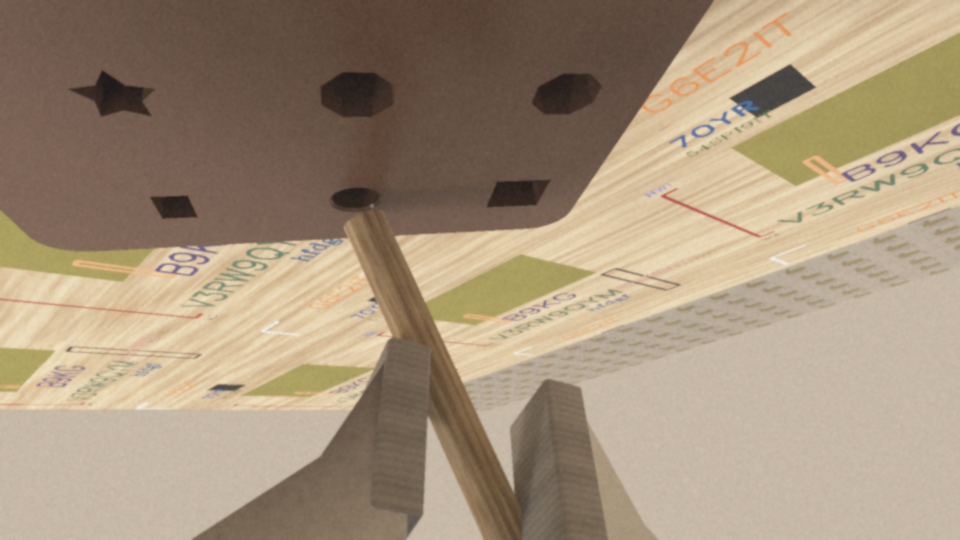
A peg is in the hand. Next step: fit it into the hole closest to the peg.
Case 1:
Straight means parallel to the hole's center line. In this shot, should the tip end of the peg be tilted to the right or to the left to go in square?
It should be tilted to the right.

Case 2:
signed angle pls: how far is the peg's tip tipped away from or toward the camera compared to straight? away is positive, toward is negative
-5°

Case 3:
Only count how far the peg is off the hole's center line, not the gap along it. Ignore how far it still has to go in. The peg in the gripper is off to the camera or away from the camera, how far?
Away from the camera, 2 mm.

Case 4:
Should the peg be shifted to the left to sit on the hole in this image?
Yes
